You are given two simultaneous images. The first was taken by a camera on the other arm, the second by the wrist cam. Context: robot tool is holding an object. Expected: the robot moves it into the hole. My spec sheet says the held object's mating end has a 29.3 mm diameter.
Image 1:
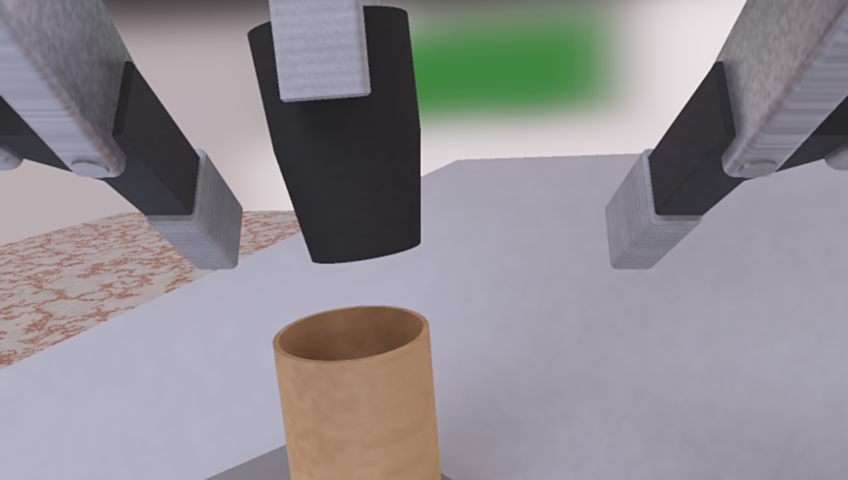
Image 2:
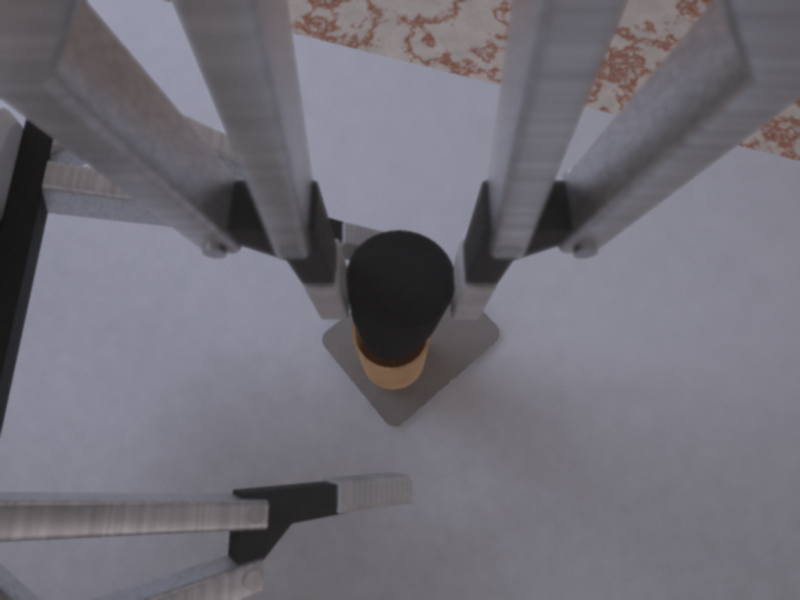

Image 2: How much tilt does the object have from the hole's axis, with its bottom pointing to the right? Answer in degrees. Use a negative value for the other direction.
-5
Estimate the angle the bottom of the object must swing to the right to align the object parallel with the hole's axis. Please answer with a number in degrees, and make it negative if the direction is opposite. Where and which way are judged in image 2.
5
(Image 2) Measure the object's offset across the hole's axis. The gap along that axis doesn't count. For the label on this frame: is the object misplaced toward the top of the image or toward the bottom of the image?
Bottom
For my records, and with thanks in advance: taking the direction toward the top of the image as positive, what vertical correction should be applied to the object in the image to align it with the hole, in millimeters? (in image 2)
+4.7 mm
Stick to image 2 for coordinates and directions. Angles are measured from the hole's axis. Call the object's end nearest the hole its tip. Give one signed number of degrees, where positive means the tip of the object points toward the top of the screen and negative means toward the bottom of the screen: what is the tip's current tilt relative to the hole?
-5
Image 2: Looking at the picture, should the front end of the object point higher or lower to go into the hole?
higher
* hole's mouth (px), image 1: (351, 331)
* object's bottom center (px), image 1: (366, 251)
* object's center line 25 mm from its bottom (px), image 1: (345, 127)
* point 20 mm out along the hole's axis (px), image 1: (341, 238)
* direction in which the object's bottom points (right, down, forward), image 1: [0.15, 0.98, 0.15]
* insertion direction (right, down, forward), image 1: [0.07, 0.97, 0.23]
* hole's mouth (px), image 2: (391, 331)
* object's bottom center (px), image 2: (391, 331)
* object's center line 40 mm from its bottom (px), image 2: (400, 284)
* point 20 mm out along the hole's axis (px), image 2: (390, 317)
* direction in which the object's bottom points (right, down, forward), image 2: [-0.08, 0.41, 0.91]
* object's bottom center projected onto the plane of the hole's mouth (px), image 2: (392, 342)
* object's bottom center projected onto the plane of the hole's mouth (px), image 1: (374, 329)
